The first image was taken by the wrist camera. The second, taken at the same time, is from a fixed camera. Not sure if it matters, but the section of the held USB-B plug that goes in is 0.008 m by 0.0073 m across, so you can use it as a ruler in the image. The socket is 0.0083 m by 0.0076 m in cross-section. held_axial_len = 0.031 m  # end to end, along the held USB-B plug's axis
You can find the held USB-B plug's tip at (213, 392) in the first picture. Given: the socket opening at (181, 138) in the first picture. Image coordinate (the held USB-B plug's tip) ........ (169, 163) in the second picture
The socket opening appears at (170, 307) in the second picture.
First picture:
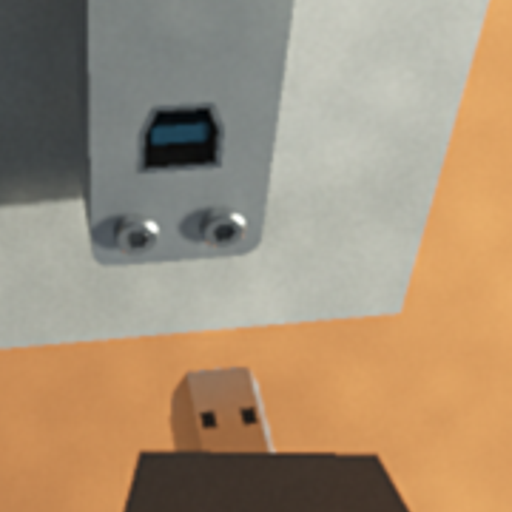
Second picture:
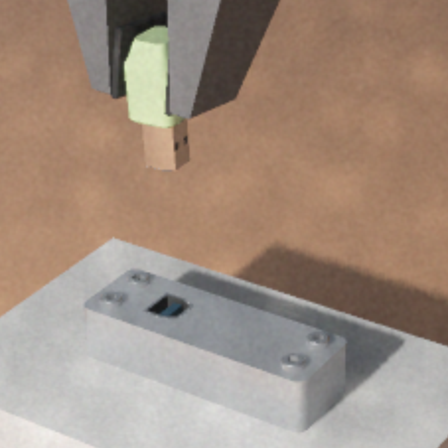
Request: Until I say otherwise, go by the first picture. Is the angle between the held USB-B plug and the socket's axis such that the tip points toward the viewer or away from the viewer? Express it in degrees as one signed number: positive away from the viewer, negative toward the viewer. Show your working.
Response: Tip at (213, 392)
10 mm back along its center line: (233, 482)
If it were straight, that would be at (234, 479)
The difference has a component of 2.9 px away from the viewer
At about 6.54 px/mm, that's 2.9 / 6.54 = 0.4 mm
Its tail end leans asin(0.4 / 10) = 2° that way, so its tip points toward the viewer
Answer: -2
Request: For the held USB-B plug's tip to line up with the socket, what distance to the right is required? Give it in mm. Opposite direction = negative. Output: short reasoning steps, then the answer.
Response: Tip at (213, 392), socket at (181, 138)
Gap along the axis ≈ 36.4 mm
Pushed straight in, it lands at (155, 143)
Its miss has a component of 26.3 px to the left
Scale that way ≈ 9.08 px/mm
Offset = 26.3 / 9.08 = 2.9 mm
Answer: 2.9
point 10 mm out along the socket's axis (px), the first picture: (196, 197)
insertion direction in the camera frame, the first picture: [-0.14, -0.79, 0.60]
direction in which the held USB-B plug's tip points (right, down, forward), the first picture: [-0.14, -0.82, 0.56]
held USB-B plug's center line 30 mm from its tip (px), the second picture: (159, 37)
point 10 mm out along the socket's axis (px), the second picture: (168, 270)
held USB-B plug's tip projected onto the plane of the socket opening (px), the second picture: (175, 301)
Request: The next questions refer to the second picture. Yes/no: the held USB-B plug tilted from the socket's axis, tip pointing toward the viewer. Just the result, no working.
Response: yes
